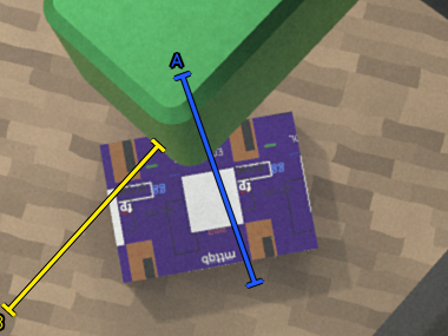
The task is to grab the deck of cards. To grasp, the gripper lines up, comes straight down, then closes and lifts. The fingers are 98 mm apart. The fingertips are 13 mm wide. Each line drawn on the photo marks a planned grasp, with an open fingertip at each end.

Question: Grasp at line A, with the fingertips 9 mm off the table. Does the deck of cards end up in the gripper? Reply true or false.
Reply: true
